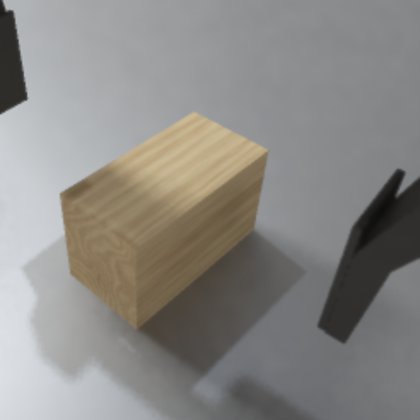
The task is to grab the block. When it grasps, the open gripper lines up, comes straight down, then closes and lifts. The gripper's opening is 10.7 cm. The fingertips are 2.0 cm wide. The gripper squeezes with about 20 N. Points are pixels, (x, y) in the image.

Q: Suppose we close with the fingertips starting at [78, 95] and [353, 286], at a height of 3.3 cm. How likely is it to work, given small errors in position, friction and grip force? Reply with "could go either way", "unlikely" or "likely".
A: could go either way
